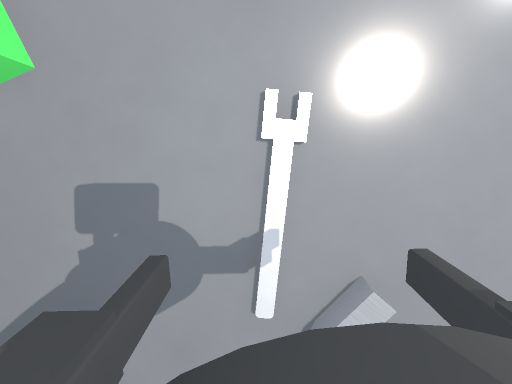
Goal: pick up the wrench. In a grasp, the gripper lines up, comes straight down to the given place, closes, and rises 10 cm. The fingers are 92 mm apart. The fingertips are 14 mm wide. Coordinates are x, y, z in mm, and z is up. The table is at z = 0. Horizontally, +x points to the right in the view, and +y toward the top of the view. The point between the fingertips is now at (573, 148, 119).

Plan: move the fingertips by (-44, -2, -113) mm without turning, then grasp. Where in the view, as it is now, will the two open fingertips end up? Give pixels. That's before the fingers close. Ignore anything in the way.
(159, 206) and (274, 203)

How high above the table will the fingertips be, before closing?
7 mm

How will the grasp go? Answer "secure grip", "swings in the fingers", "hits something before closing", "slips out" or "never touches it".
hits something before closing

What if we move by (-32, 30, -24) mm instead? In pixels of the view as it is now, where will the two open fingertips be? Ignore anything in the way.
(112, 185) and (313, 179)

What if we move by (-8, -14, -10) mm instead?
(161, 291) and (372, 286)

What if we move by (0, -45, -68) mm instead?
(206, 286) and (345, 283)

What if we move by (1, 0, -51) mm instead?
(199, 229) and (361, 225)

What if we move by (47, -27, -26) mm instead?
(283, 296) and (468, 292)

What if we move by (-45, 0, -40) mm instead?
(108, 237) and (280, 232)
